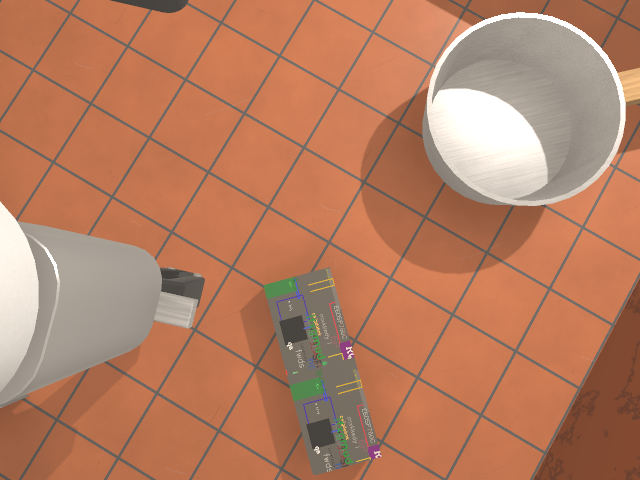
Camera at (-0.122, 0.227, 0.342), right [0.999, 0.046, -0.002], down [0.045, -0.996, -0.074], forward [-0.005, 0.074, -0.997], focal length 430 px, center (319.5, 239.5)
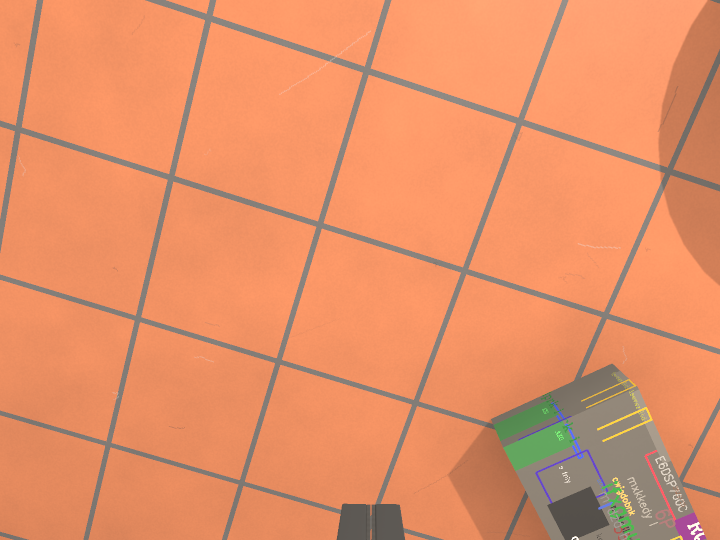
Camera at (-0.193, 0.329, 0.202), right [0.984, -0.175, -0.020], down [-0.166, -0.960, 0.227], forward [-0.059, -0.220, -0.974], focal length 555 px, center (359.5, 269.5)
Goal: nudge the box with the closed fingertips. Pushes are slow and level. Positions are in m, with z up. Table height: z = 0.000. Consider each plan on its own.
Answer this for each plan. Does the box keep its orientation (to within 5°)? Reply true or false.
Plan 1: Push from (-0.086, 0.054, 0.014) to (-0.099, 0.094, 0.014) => true
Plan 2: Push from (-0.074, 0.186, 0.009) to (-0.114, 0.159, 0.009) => true
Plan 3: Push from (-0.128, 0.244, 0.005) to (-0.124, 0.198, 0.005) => true
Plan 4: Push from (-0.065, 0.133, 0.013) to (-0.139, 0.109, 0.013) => false
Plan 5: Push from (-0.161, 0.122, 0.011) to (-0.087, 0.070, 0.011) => false
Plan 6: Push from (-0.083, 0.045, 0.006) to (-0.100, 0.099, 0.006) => true
